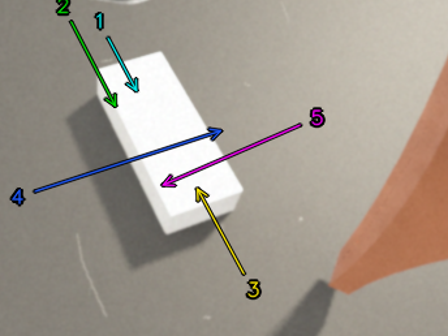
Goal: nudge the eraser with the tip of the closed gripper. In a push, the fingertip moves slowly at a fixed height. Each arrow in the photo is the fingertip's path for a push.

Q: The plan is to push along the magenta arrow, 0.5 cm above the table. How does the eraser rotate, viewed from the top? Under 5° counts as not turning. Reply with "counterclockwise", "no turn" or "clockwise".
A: clockwise
